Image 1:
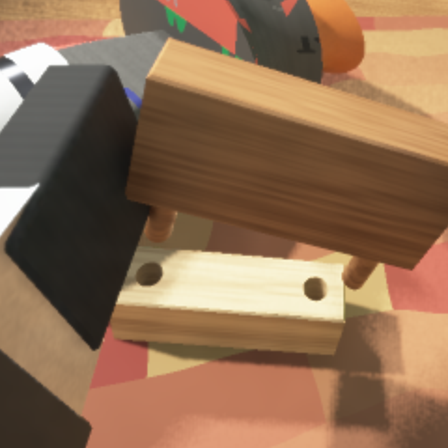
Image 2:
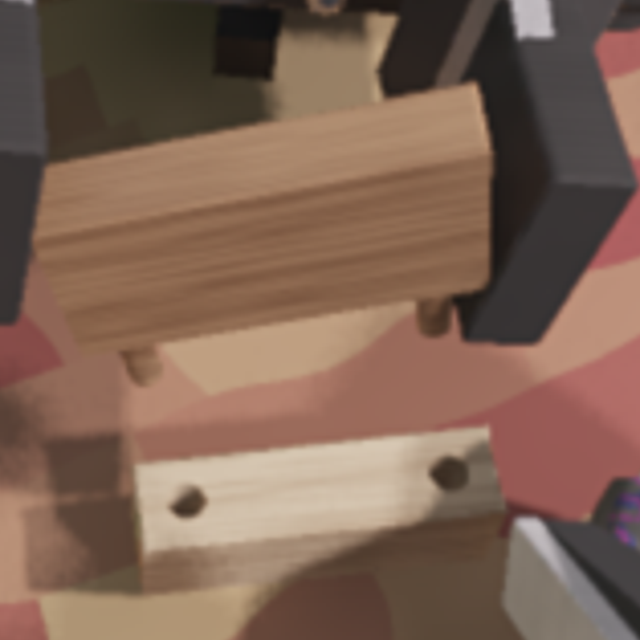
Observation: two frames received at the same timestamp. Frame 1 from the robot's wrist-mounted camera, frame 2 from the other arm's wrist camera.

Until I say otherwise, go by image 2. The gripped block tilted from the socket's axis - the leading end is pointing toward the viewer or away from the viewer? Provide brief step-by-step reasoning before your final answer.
Leading end at (288, 350)
30 mm back along its center line: (256, 193)
If it were straight, that would be at (314, 184)
The difference has a component of 15.0 px toward the viewer
At about 8.37 px/mm, that's 15.0 / 8.37 = 1.8 mm
Its tail end leans asin(1.8 / 30) = 3° that way, so its leading end points away from the viewer
Answer: Away
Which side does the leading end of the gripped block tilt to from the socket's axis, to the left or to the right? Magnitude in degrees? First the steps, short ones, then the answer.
Leading end at (288, 350)
30 mm back along its center line: (256, 193)
If it were straight, that would be at (314, 184)
The difference has a component of 55.7 px to the left
At about 10.36 px/mm, that's 55.7 / 10.36 = 5.4 mm
Its tail end leans asin(5.4 / 30) = 10° that way, so its leading end points to the right
Answer: Right, 10 degrees
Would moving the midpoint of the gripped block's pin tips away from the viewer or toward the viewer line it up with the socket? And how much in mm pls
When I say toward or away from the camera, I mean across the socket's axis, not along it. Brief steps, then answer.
Image 2: leading end at (288, 350), socket at (317, 486)
Image 1: leading end at (257, 257), socket at (233, 281)
Let g be the gap along the axis, d the offset away from image 2's camera, and s the offset to the right in image 2
s ≈ -6.4 mm
In image 2 it looks 14.5 mm out along the axis: 0.47 g + 0.88 d + 0.03 s = 14.5
In image 1 it looks 3.6 mm out along the axis: 0.49 g - 0.8 d + 0.35 s = 3.6
Solving: g = 20.9 mm, d = 5.5 mm
Answer: Toward, 5.5 mm
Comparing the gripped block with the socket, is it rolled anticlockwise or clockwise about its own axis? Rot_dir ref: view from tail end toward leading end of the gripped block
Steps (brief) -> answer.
Across its leading end, its midline runs from (130, 377) to (452, 322)
Matched to the socket, that would run from (131, 382) to (451, 316)
So it's rolled about 2° clockwise
Answer: Clockwise
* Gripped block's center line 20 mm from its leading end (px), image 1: (293, 182)
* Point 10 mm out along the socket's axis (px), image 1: (235, 253)
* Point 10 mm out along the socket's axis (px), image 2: (326, 448)
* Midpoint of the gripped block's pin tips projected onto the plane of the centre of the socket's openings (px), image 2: (274, 439)
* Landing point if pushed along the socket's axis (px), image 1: (250, 320)
